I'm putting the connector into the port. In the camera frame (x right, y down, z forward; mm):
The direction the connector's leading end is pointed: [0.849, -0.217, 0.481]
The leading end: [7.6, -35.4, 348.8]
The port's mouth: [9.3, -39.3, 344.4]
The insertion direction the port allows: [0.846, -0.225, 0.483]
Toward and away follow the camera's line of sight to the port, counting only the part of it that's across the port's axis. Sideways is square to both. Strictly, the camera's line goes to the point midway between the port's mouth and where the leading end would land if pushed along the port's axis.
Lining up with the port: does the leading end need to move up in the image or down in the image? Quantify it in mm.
up, 3.9 mm
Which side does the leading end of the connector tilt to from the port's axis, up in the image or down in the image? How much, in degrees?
0°
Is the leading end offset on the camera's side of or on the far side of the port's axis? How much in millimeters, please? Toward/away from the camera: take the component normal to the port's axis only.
far side, 4.7 mm
